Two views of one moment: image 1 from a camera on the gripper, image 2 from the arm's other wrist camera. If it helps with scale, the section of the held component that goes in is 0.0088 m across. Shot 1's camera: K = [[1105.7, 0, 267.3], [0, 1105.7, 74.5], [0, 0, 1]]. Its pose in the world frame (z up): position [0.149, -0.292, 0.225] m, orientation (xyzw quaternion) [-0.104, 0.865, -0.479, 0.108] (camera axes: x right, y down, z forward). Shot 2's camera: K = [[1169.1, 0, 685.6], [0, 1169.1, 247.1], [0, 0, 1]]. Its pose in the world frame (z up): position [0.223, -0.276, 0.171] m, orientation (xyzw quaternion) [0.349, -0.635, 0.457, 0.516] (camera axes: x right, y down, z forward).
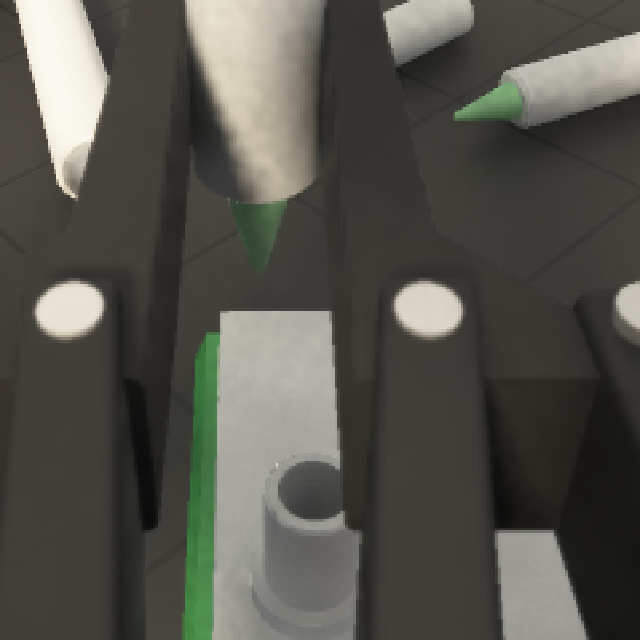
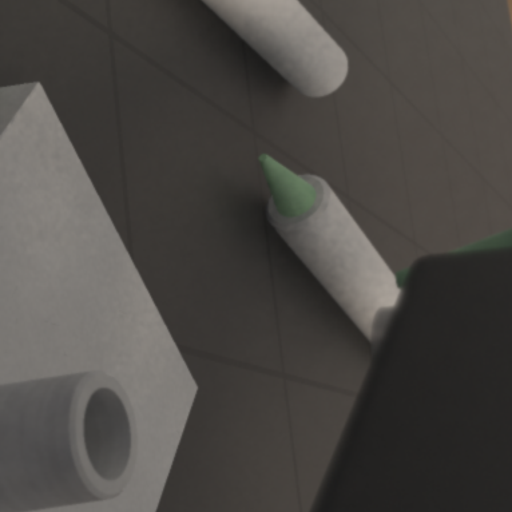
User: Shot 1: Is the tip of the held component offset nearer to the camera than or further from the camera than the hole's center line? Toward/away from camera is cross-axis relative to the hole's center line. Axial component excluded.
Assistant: further
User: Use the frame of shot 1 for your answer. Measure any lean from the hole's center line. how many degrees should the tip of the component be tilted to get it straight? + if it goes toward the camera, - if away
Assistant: +2°
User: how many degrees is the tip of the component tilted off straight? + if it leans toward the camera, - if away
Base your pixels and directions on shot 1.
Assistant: -2°
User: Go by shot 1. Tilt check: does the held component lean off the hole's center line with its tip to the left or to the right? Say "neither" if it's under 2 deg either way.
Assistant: neither
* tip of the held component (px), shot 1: [258, 266]
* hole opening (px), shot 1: [314, 490]
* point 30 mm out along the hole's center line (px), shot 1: [320, 317]
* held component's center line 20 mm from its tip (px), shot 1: [256, 133]
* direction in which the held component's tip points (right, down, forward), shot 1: [0.01, 0.83, 0.55]
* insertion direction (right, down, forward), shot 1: [0.00, 0.85, 0.52]
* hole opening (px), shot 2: [108, 433]
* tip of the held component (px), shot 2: [398, 280]
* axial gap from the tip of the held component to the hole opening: 30.1 mm
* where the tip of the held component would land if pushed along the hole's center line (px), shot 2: [104, 324]
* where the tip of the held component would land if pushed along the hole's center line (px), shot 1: [259, 437]
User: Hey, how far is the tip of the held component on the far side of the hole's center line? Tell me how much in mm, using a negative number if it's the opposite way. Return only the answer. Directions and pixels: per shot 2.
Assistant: 2.2
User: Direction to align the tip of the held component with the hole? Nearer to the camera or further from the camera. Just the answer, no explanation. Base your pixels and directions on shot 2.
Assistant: nearer
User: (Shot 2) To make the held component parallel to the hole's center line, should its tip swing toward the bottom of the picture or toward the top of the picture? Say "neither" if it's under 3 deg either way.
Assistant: neither
